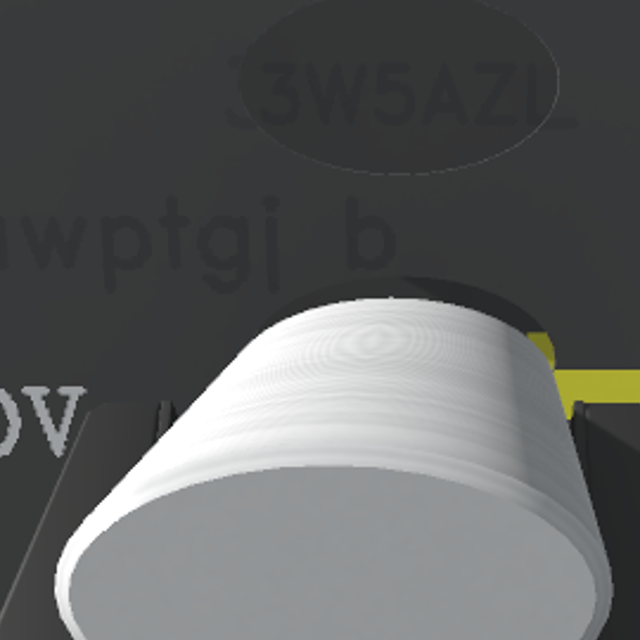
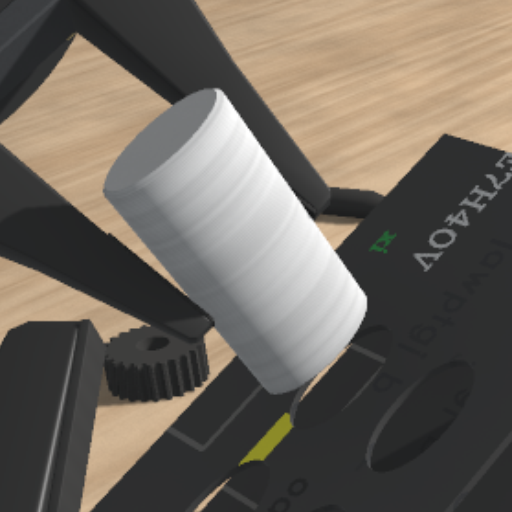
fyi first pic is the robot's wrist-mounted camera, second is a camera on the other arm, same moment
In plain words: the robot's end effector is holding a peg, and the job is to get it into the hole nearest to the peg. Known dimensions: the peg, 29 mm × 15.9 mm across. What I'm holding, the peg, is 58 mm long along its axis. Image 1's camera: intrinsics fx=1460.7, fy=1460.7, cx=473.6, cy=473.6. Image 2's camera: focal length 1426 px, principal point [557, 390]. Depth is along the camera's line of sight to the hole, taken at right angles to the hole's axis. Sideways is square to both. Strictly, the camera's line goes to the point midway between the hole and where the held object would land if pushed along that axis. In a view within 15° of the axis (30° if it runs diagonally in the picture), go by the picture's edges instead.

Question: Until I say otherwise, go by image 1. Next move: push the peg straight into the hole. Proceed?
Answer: Yes. It's lined up and straight, so push it straight in.
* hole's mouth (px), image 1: [401, 362]
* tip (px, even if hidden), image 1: [393, 384]
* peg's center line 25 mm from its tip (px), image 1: [374, 448]
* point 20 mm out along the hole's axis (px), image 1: [389, 404]
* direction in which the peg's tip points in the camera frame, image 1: [0.00, -0.25, 0.97]
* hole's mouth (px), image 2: [341, 376]
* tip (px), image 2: [318, 344]
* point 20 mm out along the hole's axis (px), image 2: [294, 315]
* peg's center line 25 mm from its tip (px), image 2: [256, 263]
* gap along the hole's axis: 10.1 mm
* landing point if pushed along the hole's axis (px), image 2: [341, 374]
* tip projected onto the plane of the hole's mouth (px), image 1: [398, 365]
